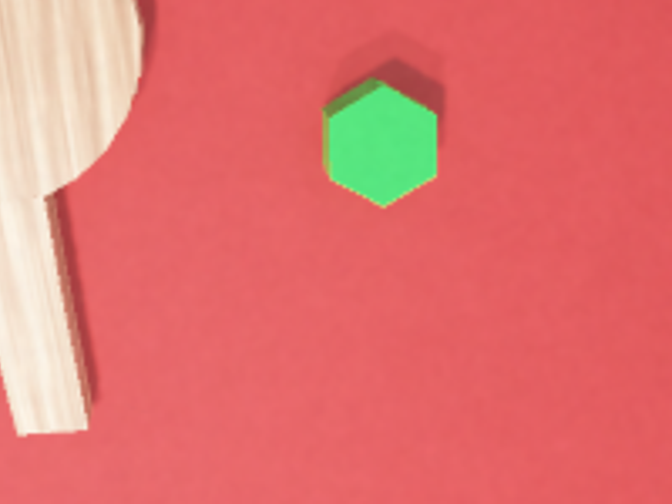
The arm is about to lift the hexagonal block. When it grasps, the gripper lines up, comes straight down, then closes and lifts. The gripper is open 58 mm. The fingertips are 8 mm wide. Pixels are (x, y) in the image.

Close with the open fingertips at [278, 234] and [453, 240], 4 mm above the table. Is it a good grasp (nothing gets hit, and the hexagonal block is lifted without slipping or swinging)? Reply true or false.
false
